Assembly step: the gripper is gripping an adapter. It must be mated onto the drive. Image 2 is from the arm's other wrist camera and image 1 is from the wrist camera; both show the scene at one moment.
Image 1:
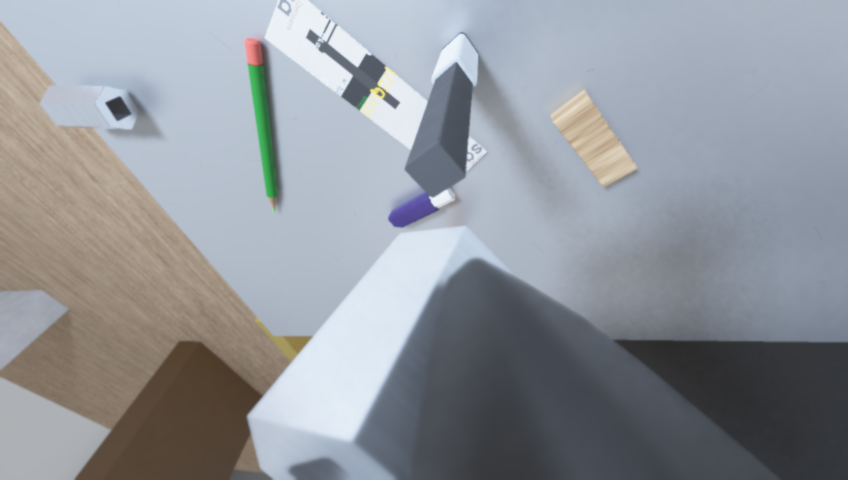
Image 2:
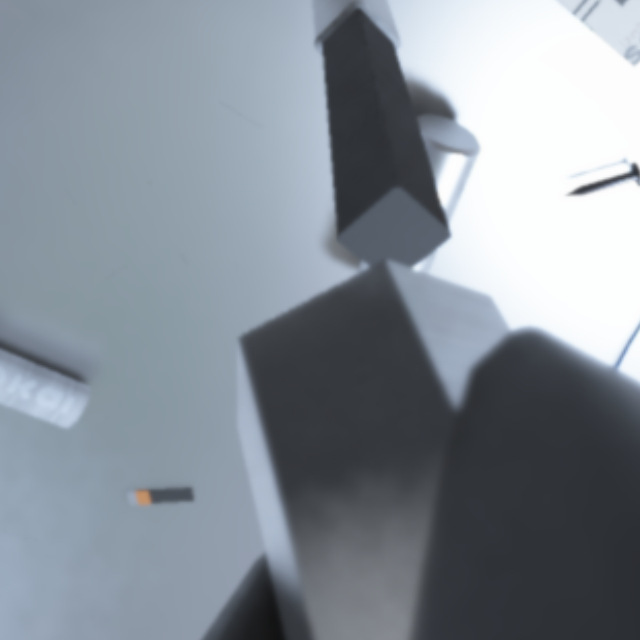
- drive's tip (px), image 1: [434, 172]
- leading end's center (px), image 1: [448, 280]
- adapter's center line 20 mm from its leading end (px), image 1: [414, 350]
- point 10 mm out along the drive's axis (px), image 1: [430, 193]
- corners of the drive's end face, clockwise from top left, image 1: [402, 168], [437, 142], [467, 176], [432, 199]
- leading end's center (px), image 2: [363, 359]
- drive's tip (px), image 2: [395, 237]
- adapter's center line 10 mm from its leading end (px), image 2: [395, 441]
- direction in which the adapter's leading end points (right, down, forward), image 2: [-0.35, -0.71, 0.61]
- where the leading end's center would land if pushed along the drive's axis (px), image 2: [346, 196]
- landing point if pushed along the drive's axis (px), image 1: [457, 197]
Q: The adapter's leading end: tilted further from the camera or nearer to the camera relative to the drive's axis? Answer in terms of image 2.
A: nearer
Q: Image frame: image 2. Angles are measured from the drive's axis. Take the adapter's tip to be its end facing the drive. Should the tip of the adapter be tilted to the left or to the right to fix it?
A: The tip should be tilted to the right.
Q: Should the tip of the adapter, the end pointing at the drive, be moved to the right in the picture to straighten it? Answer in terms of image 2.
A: Yes
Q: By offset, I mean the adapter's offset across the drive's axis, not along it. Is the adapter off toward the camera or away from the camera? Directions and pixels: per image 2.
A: toward the camera
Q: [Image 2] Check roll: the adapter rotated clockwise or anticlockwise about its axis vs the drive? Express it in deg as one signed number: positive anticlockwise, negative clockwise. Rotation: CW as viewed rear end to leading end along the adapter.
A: 10
